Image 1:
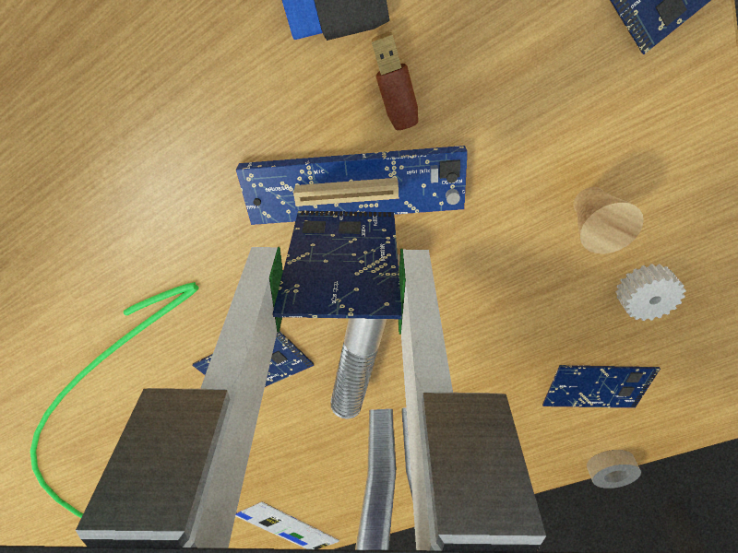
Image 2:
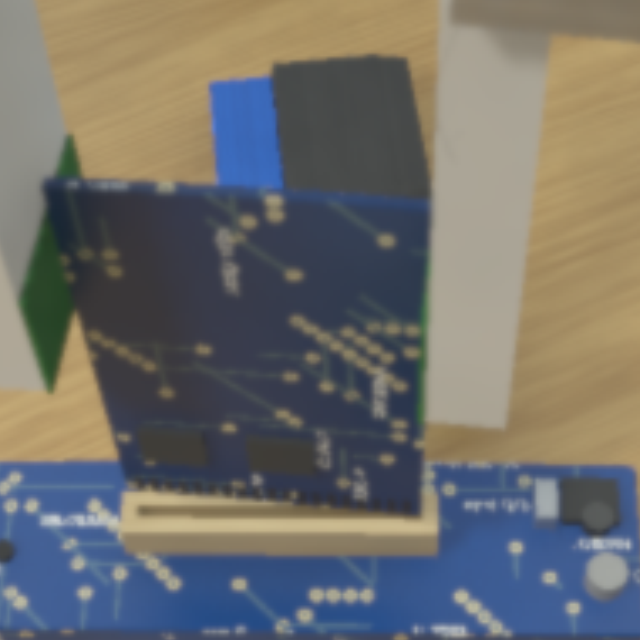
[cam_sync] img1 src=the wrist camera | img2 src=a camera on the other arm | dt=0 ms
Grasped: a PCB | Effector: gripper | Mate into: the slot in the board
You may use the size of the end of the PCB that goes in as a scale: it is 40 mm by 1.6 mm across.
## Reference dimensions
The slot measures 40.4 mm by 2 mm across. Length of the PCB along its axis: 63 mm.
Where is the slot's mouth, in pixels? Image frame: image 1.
(346, 195)
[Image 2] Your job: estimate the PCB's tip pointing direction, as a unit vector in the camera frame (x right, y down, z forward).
[0.00, 0.41, 0.91]
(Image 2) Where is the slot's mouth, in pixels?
(278, 512)
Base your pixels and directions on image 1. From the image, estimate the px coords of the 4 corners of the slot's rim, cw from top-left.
(299, 197), (393, 190), (393, 194), (300, 201)
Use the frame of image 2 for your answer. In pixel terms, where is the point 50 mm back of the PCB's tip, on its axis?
(243, 270)
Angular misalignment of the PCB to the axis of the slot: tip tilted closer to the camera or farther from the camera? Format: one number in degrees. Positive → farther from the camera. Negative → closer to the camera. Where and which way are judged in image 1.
0
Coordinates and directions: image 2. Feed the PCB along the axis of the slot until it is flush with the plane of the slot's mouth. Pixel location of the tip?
(277, 530)
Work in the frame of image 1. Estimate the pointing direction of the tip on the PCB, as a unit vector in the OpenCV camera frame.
[0.00, -0.62, 0.79]
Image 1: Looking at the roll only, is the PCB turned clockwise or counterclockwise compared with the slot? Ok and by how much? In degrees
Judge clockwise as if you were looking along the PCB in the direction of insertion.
clockwise, 6°
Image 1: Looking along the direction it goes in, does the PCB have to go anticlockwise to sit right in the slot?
Yes
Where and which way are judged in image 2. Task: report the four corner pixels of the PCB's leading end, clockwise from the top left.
(131, 480), (421, 506), (420, 516), (129, 490)
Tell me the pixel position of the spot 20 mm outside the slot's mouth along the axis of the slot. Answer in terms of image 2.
(270, 437)
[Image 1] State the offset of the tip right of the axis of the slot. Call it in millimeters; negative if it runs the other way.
0.4
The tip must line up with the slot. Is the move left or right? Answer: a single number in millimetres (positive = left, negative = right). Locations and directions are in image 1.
0.4
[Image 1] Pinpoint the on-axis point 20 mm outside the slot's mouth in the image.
(344, 220)
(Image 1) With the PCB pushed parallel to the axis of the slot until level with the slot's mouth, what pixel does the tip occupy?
(346, 201)
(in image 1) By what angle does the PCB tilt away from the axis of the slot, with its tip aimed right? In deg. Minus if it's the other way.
1
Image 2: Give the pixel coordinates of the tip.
(273, 498)
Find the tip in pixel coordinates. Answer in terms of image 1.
(346, 212)
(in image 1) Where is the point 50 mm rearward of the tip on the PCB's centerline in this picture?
(339, 289)
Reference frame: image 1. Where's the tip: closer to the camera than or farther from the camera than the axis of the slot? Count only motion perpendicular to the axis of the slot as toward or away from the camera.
farther
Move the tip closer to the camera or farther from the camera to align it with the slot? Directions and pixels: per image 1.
closer
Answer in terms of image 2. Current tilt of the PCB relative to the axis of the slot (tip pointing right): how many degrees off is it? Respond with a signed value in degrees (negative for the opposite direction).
1
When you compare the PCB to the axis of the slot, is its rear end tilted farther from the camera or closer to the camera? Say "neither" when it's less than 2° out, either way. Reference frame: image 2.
neither
